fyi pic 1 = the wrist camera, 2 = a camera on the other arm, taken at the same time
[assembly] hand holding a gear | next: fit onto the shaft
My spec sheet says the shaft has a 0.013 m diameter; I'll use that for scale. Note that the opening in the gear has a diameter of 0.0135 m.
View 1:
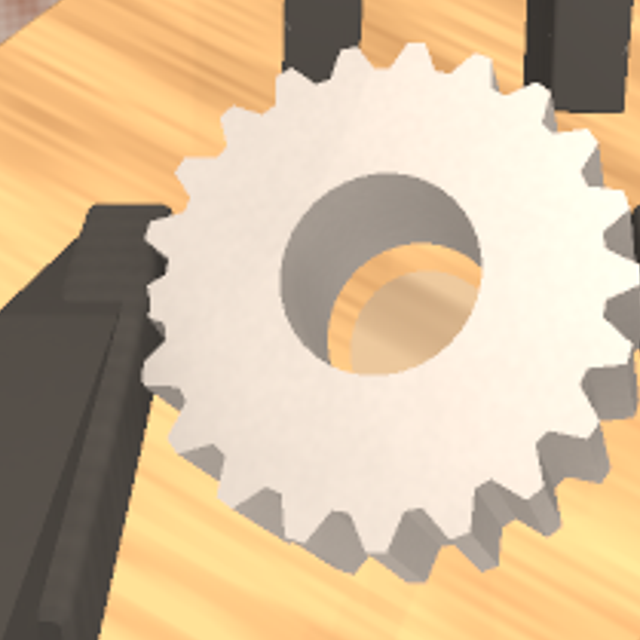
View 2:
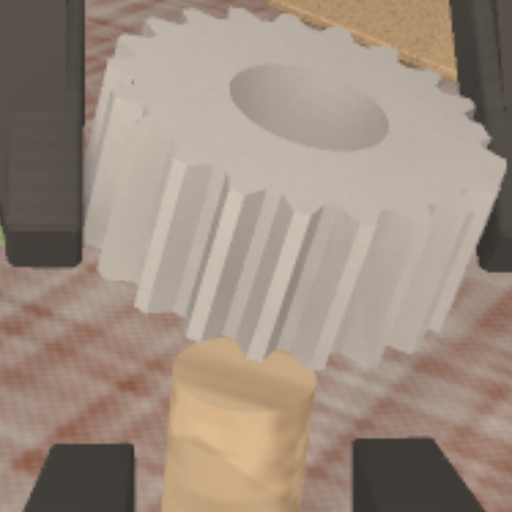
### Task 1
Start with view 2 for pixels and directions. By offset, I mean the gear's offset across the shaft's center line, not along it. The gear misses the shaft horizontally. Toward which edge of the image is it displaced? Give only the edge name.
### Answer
right
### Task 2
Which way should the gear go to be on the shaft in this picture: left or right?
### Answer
left
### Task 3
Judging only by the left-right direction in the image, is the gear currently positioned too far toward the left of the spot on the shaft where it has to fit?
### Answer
No
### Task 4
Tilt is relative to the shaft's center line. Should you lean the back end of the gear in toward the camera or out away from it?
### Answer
away
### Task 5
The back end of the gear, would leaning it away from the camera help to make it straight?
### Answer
Yes
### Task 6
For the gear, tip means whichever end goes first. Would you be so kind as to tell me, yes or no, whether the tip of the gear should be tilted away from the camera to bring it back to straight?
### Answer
No
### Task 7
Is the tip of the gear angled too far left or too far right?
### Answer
Too far left
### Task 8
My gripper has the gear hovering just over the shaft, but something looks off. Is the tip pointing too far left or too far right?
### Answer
Too far left.
